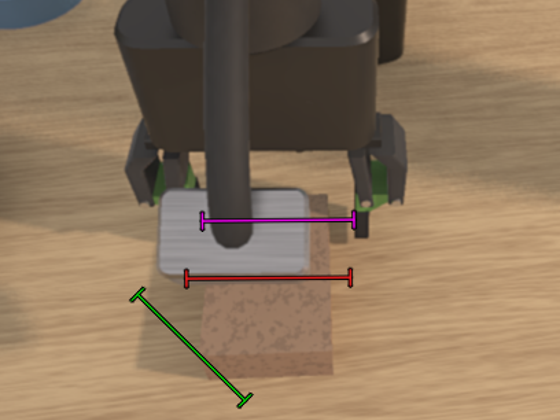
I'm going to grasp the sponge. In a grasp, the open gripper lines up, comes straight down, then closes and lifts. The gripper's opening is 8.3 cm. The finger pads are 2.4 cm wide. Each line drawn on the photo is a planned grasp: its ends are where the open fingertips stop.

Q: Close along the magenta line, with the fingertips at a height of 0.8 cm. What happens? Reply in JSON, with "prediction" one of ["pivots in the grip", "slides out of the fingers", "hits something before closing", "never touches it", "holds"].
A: {"prediction": "holds"}
